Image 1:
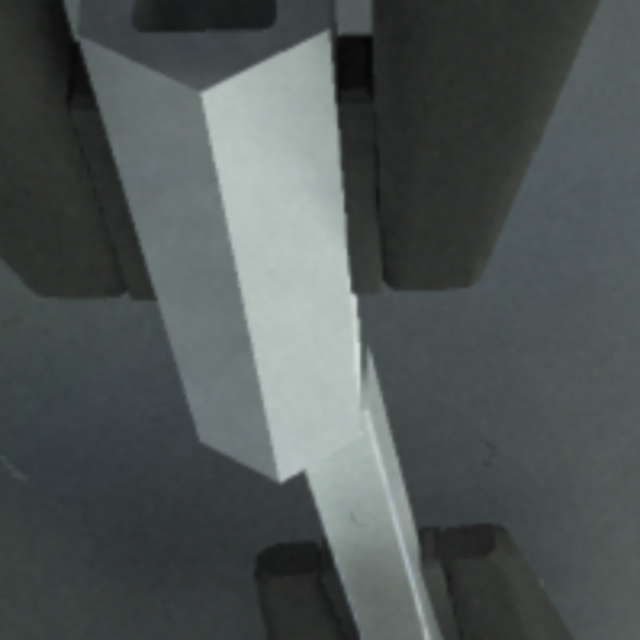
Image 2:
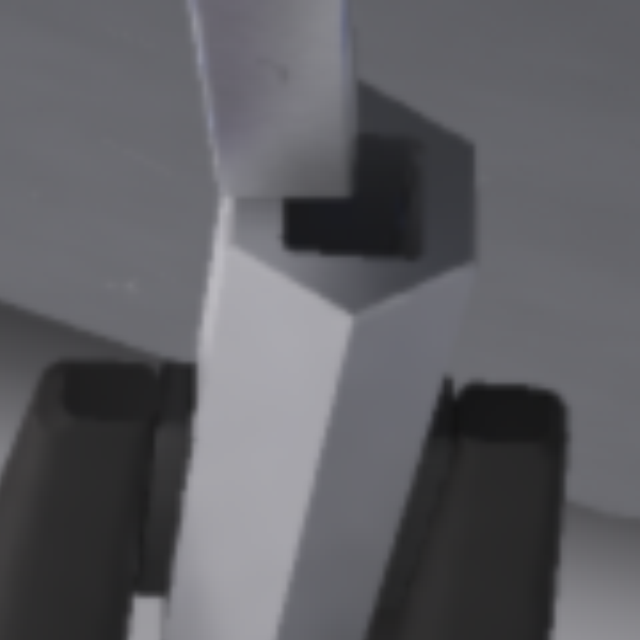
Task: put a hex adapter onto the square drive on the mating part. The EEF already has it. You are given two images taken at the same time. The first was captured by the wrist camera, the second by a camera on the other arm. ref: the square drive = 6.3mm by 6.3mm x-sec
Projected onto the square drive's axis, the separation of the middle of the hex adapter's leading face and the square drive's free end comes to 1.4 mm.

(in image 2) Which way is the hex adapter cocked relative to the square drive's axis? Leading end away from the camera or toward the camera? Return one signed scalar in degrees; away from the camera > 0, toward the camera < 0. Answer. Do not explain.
10
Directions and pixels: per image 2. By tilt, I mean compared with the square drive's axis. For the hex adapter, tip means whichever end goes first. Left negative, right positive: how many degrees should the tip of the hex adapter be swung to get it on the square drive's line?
-8°
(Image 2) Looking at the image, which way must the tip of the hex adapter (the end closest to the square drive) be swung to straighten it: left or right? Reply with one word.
left
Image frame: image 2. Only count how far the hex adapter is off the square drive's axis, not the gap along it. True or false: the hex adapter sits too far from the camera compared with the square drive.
False
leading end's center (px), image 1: [281, 398]
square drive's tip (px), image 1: [327, 379]
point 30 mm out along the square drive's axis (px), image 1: [243, 96]
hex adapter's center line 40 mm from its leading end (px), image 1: [225, 86]
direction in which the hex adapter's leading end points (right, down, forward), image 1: [0.00, 0.46, 0.89]
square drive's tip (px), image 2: [288, 134]
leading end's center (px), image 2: [354, 193]
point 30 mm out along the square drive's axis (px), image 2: [305, 327]
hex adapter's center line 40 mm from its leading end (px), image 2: [274, 547]
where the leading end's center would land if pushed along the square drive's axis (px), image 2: [353, 183]
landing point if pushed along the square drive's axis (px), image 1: [285, 409]
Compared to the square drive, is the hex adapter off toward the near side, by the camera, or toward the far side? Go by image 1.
Toward the near side, 1.5 mm.
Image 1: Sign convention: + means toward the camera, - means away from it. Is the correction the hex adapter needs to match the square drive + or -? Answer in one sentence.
The correction is -.
